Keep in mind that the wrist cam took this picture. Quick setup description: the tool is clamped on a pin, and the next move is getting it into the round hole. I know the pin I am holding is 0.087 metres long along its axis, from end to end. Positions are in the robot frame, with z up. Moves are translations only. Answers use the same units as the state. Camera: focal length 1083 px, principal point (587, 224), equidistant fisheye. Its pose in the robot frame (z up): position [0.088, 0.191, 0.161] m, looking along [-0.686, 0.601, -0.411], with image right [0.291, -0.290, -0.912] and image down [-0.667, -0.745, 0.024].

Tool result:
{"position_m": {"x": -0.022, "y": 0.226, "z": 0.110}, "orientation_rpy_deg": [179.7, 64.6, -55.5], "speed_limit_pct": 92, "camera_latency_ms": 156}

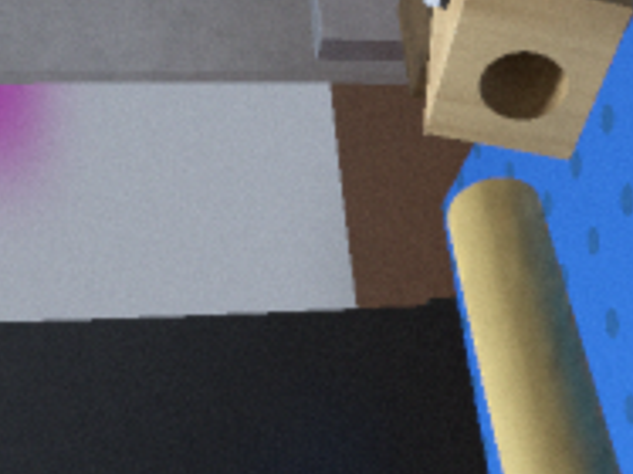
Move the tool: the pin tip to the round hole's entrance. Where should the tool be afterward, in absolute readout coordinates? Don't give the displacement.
{"x": -0.020, "y": 0.250, "z": 0.099}
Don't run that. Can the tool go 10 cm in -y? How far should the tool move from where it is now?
{"x": 0.000, "y": -0.100, "z": 0.000}
